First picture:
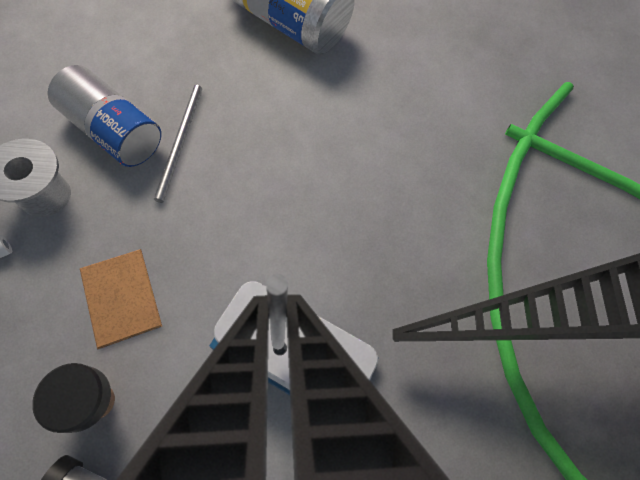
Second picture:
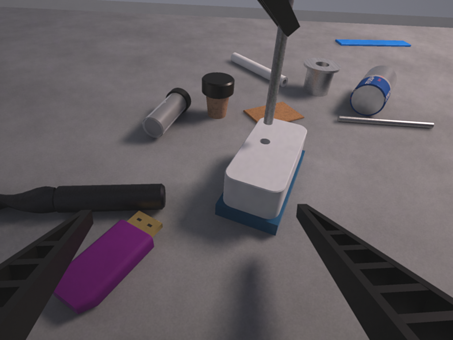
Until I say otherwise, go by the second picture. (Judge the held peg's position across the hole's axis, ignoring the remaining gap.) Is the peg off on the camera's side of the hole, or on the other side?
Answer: the other side
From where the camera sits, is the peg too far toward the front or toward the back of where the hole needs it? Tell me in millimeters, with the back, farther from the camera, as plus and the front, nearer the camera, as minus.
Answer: +1 mm
